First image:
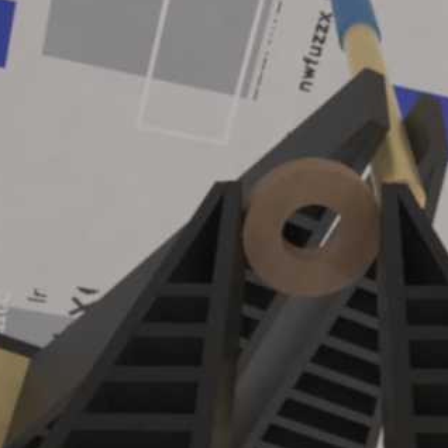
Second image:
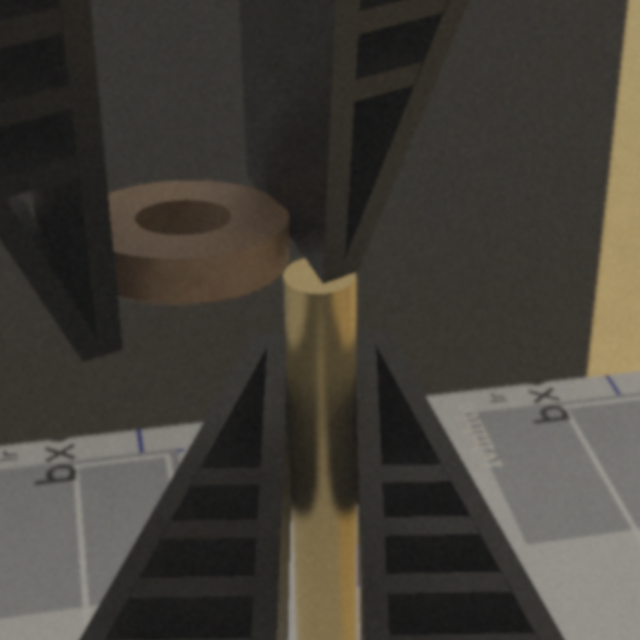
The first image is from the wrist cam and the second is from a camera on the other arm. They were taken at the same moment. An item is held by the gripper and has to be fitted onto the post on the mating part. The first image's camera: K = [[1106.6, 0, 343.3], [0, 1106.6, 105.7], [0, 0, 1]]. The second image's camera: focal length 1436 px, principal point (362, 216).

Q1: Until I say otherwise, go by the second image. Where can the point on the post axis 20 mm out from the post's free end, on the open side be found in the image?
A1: (315, 63)
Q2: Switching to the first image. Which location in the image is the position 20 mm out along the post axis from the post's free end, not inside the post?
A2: (422, 285)
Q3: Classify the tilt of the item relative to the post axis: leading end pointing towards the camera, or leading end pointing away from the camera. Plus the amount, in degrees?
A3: away, 4.8°
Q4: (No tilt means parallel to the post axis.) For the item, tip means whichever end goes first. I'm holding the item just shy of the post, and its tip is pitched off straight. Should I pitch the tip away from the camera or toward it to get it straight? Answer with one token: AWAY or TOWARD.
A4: TOWARD
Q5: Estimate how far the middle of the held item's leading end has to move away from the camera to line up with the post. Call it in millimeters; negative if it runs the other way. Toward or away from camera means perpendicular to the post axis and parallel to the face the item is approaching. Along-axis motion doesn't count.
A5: 2.1
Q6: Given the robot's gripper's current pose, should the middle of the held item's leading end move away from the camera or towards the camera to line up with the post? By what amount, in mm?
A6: away, 2.1 mm
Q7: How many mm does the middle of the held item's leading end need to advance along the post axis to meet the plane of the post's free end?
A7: 4.6 mm
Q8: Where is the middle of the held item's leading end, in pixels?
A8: (309, 220)
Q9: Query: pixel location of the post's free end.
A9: (401, 200)
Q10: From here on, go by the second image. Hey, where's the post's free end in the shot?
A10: (319, 274)
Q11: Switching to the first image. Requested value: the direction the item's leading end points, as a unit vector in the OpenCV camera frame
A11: [-0.15, -0.31, 0.94]
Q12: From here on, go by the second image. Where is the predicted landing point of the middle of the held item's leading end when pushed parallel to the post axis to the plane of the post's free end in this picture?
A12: (188, 309)
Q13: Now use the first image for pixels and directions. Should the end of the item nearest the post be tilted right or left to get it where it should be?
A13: right
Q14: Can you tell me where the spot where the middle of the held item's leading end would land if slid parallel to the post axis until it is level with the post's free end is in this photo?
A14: (307, 203)
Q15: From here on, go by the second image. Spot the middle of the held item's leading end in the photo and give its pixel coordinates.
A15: (184, 262)
